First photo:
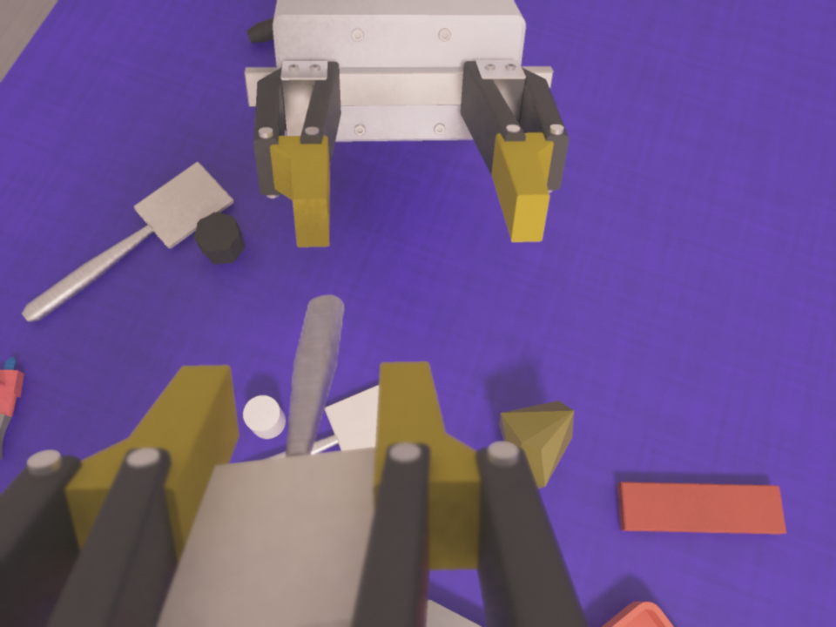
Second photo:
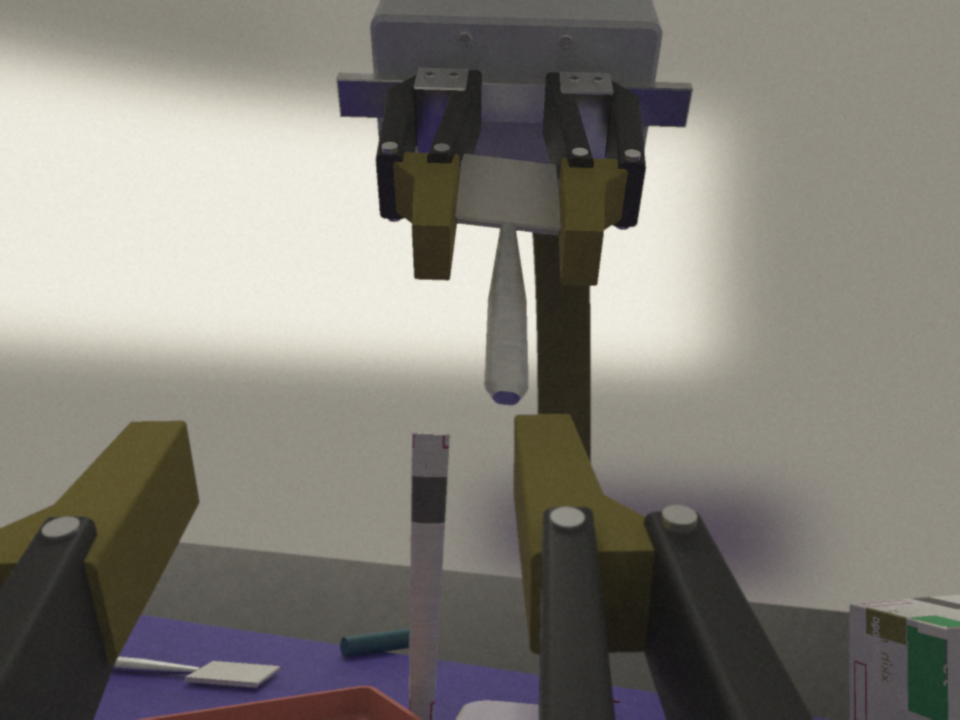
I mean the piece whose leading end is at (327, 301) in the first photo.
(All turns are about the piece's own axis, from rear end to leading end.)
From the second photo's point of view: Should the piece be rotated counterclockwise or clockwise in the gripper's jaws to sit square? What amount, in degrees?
counterclockwise, 6.1 deg
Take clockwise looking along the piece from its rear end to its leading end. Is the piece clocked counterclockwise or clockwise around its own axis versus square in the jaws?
counterclockwise
